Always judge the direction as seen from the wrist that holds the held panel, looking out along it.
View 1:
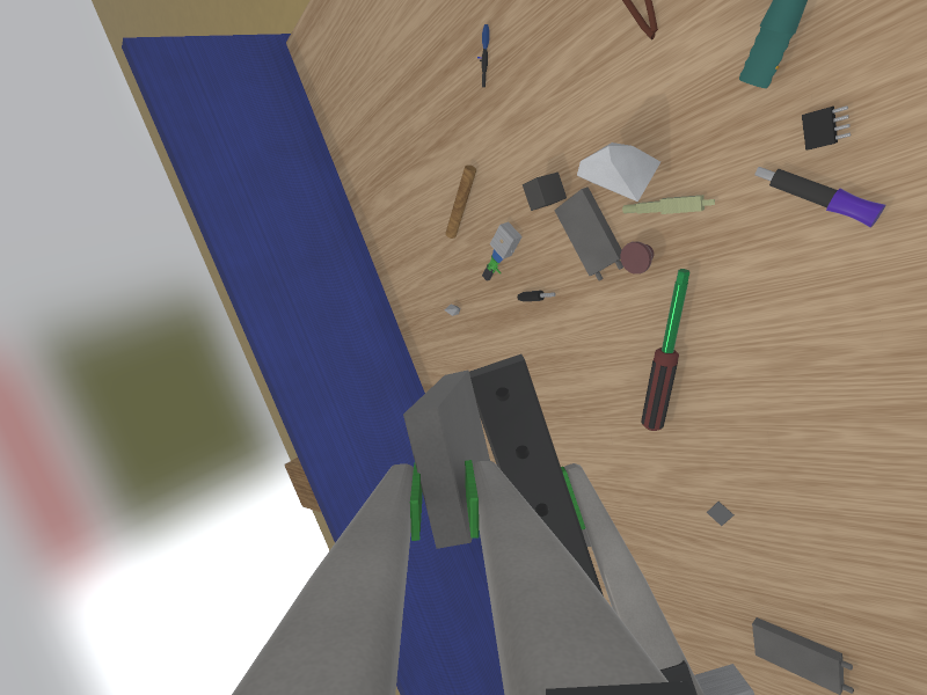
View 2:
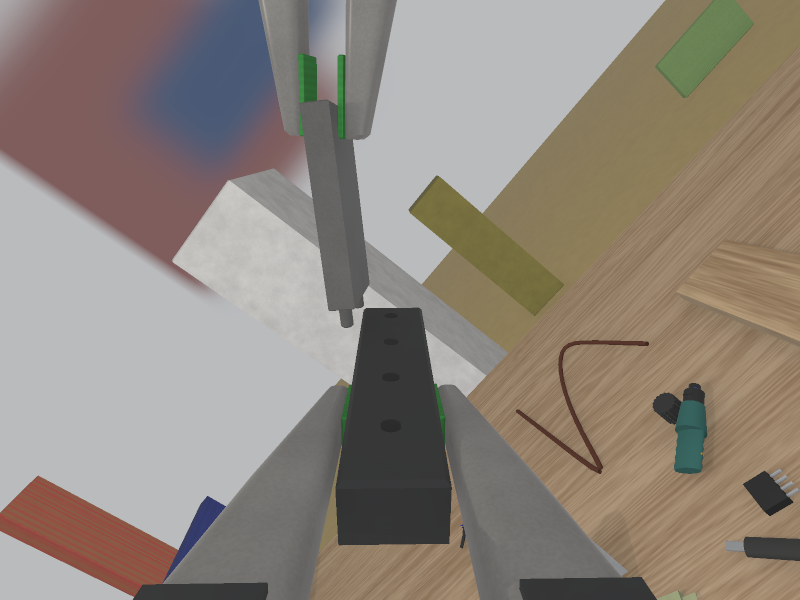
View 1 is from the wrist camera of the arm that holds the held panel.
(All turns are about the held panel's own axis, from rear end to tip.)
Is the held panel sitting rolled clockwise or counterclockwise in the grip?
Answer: counterclockwise
